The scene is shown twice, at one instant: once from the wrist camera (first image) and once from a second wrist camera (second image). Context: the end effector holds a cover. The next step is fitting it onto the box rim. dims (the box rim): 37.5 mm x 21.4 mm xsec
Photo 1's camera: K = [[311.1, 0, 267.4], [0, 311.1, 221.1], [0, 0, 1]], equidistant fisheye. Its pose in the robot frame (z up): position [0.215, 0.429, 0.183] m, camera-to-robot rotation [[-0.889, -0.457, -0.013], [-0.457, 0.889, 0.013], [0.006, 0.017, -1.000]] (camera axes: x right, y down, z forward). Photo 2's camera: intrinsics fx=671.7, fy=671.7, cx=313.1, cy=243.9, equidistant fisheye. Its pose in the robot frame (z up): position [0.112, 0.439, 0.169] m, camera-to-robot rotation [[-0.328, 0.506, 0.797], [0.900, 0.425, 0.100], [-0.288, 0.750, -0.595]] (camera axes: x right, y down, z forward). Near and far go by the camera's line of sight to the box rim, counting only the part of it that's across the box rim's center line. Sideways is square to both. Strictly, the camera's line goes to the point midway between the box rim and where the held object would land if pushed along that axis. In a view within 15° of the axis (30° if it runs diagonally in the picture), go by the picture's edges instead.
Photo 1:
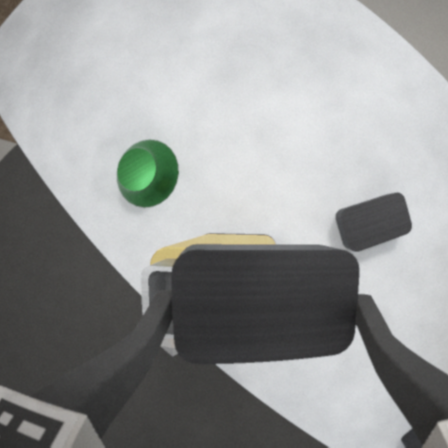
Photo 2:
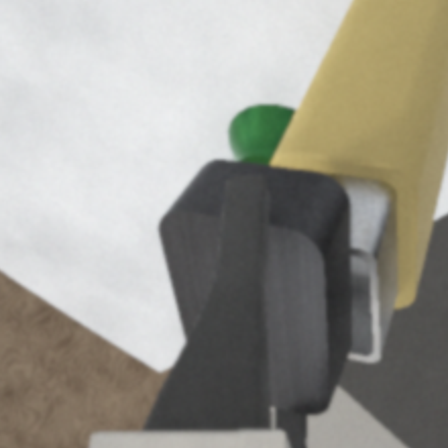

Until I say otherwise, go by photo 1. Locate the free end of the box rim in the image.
(204, 306)
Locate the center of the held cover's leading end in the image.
(259, 293)
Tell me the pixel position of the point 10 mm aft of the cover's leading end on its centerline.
(266, 303)
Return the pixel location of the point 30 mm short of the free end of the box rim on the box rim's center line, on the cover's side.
(174, 350)
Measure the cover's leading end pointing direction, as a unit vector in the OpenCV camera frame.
[-0.19, -0.02, 0.98]
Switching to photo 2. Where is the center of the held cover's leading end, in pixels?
(279, 266)
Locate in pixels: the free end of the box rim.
(323, 304)
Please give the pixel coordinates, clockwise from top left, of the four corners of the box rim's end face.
(255, 231), (376, 251), (380, 364), (284, 345)
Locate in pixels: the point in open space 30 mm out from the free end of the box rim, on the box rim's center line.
(273, 446)
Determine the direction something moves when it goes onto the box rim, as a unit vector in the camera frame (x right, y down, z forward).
[0.29, -0.75, 0.60]
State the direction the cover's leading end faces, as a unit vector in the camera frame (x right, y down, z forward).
[0.31, -0.62, 0.72]
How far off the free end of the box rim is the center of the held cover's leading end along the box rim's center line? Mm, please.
4.0 mm
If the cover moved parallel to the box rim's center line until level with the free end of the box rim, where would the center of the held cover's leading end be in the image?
(287, 249)
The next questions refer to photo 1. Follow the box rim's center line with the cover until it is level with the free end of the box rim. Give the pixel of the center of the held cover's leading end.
(259, 289)
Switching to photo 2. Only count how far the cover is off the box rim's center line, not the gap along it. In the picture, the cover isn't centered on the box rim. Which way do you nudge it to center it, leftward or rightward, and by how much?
Rightward, 9.8 mm
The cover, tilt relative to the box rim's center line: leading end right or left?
right
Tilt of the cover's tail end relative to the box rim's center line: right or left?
left
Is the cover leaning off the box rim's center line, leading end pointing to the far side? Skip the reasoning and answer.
yes
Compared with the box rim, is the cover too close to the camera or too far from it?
Too close
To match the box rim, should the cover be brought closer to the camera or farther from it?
Farther
